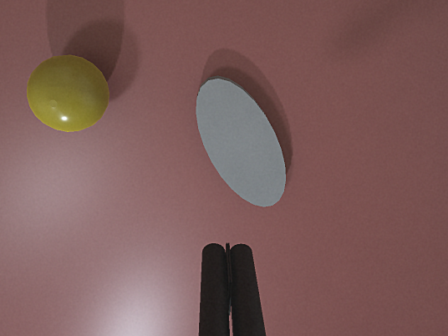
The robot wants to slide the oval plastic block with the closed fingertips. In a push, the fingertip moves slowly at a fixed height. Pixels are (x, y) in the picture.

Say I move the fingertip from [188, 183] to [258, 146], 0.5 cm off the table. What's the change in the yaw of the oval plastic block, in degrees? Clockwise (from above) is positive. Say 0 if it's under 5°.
-35
